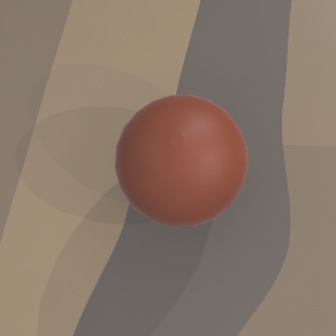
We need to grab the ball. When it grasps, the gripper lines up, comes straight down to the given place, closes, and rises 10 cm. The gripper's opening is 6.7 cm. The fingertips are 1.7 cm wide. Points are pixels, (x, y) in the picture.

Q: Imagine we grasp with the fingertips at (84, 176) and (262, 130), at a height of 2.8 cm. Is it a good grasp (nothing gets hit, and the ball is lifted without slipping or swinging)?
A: Yes
